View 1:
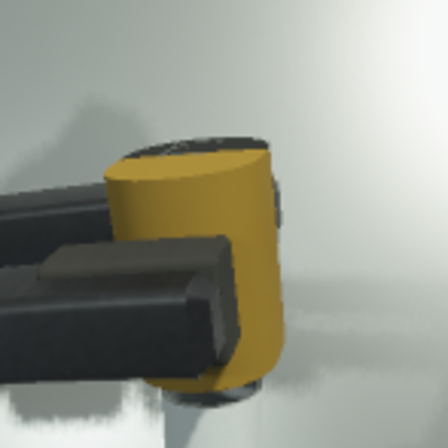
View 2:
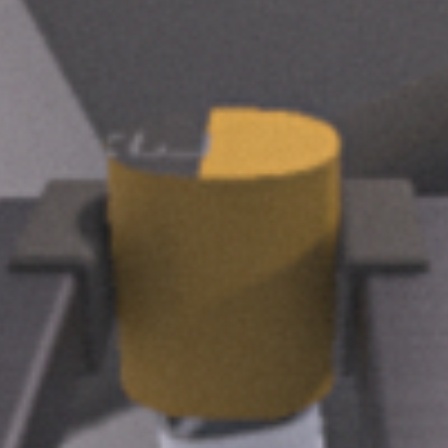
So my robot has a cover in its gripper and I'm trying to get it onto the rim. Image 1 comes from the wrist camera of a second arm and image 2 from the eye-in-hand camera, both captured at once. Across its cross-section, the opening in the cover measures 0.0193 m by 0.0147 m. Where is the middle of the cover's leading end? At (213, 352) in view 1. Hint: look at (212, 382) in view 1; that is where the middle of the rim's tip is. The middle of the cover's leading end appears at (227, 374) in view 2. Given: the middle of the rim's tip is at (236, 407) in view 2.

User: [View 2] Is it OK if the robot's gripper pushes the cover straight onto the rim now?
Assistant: No. Swing the cover's back end 7 degrees left and 5 degrees to the far side, pivoting on its leading end. Twist it 9 degrees counterclockwise, as seen from its back end. Then slide it straight on.
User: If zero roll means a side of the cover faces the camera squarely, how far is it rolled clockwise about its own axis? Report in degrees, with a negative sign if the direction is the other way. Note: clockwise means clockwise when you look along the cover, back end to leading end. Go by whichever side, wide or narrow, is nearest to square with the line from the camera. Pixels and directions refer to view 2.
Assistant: 3
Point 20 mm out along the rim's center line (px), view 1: (209, 241)
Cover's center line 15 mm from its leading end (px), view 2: (225, 252)
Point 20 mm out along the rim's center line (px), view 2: (210, 243)
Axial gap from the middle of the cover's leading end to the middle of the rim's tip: 4.3 mm
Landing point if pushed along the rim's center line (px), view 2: (233, 407)
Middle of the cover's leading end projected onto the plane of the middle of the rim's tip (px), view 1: (213, 381)
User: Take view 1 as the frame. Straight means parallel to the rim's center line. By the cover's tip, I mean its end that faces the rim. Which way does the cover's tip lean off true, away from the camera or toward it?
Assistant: Away
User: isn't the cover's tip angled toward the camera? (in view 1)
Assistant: no
